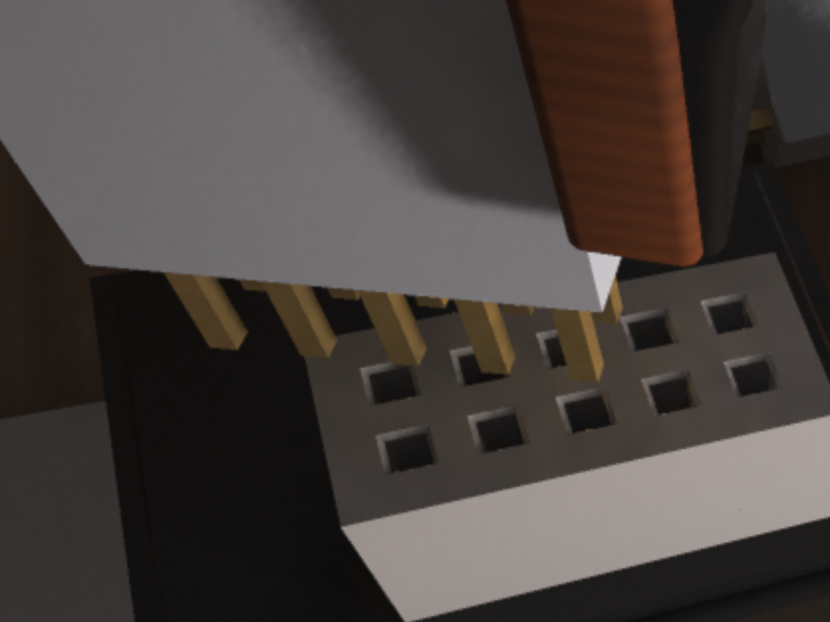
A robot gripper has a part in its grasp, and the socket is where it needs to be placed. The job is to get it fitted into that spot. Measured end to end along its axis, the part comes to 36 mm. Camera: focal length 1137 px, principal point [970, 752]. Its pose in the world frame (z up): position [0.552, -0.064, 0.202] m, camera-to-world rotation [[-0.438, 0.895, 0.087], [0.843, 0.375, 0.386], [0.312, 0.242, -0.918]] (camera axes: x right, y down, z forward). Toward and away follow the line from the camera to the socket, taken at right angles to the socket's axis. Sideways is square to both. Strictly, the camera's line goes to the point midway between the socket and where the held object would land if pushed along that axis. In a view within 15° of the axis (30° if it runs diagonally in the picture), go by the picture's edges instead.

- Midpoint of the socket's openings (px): [576, 378]
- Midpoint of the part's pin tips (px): [422, 326]
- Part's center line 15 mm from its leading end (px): [358, 171]
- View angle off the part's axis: 53°
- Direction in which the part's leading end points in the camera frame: [-0.07, 0.51, 0.86]
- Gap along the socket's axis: 3 mm
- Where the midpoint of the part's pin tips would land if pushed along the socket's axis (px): [431, 347]
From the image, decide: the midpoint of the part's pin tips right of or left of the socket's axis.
Left
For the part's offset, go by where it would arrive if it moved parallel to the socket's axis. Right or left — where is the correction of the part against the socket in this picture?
Right
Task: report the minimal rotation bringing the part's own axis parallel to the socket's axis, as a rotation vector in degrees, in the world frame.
[-5, 6, 0]
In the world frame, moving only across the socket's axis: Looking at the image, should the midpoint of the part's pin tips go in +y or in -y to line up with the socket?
+y
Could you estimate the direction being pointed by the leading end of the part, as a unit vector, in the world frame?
[0.56, 0.46, -0.68]
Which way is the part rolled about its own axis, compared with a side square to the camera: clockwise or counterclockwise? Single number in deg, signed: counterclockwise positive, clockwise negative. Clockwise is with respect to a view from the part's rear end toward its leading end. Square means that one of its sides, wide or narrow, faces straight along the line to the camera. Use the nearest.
-31
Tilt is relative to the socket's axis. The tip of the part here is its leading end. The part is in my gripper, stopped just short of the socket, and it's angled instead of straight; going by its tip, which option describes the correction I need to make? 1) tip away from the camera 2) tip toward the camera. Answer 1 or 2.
1
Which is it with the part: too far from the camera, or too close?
Too far from the camera, 8 mm.
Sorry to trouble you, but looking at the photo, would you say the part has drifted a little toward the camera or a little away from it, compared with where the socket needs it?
away
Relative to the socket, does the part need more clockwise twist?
No.
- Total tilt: 7°
